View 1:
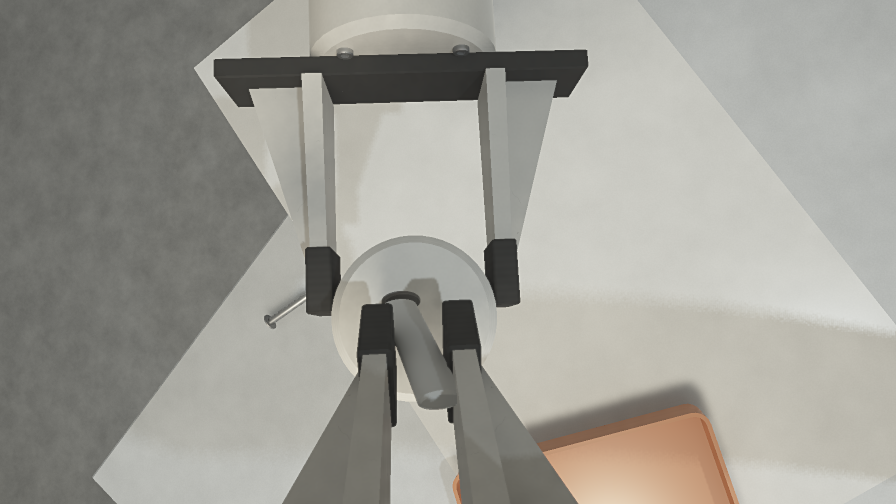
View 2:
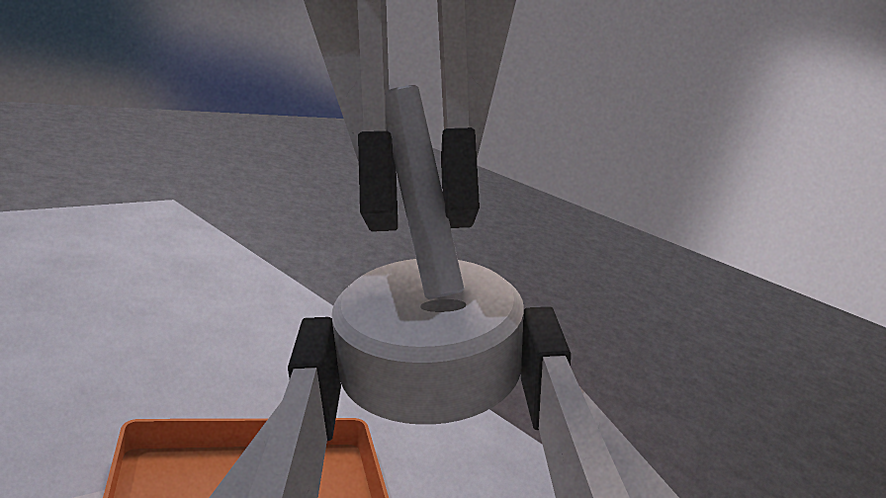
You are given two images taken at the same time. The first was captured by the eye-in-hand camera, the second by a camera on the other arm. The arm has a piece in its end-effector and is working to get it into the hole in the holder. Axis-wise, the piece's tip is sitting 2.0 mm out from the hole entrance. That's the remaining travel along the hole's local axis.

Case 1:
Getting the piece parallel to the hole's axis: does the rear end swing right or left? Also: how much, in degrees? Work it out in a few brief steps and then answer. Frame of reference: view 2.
Tip at x=445, y=295
30 mm back along its center line: x=417, y=171
If it were straight, that would be at x=441, y=174
The difference has a component of 25.8 px left
At about 4.44 px/mm, that's 25.8 / 4.44 = 5.8 mm
Its rear end leans asin(5.8 / 30) = 11° that way, so its tip points right
Answer: 11° right
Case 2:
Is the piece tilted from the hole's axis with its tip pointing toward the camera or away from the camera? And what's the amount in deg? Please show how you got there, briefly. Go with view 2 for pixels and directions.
If it were straight, the piece would be seen about 60° from end-on
It's seen about 85° from end-on
Its rear end leans 85 - 60 = 25° away from the camera, so its tip points toward the camera
Answer: 25° toward
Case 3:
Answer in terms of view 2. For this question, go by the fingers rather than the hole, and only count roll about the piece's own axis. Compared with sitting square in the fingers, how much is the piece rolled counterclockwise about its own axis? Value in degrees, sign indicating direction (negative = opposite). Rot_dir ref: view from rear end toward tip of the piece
-2
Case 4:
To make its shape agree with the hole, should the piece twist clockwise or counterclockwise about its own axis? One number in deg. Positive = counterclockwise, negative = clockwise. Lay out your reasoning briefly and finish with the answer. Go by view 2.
Across its tip, its midline runs from x=428, y=299 to x=461, y=291
Matched to the hole, that would run from x=428, y=299 to x=461, y=291
So it's rolled about 0°
Answer: 0
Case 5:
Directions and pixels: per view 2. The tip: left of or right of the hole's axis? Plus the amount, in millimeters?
0.5 mm right
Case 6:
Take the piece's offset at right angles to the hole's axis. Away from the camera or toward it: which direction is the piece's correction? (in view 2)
Toward the camera.
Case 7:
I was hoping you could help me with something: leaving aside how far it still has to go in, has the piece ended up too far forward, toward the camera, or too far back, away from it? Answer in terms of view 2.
back
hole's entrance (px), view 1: x=401, y=301
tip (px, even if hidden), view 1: x=398, y=305
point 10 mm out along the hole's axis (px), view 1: x=399, y=299
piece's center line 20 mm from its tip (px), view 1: x=412, y=336
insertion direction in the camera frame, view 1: [-0.05, 0.13, 0.99]
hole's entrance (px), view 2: x=443, y=305
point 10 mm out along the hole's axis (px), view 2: x=442, y=268
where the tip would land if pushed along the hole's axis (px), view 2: x=445, y=302
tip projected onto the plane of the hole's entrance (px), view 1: x=399, y=306
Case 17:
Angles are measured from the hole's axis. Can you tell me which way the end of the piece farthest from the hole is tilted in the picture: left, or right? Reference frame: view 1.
Right
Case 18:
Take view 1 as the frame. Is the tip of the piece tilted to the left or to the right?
The tip is tilted to the left.
